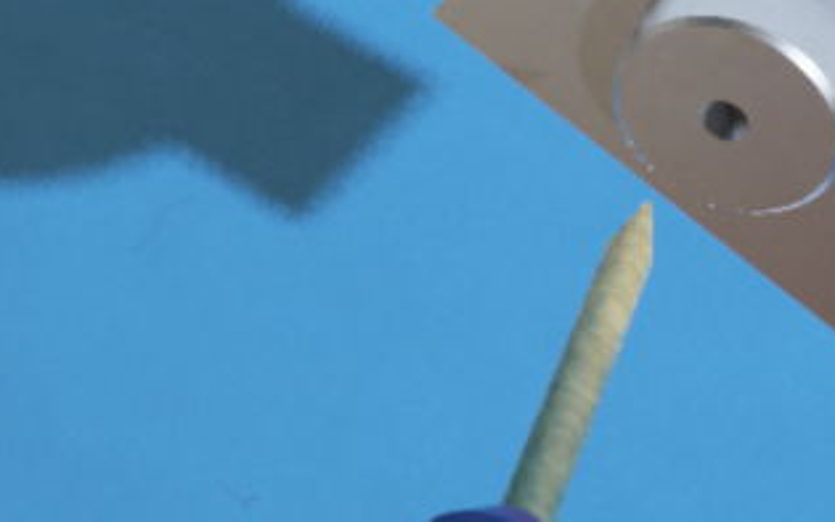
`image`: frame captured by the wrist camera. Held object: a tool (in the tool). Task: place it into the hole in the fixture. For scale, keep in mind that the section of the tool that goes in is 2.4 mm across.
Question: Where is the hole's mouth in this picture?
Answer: (724, 121)

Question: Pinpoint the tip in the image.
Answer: (648, 203)

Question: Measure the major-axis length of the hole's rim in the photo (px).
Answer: 51

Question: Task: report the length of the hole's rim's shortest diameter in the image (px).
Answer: 37

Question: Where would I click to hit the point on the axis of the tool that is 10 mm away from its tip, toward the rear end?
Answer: (590, 352)

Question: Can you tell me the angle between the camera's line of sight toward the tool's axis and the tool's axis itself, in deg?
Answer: 45.8

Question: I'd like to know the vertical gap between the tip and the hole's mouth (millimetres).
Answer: 7.9

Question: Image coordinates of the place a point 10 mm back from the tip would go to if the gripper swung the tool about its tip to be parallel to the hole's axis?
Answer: (582, 347)

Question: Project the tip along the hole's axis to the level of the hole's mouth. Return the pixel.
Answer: (692, 108)
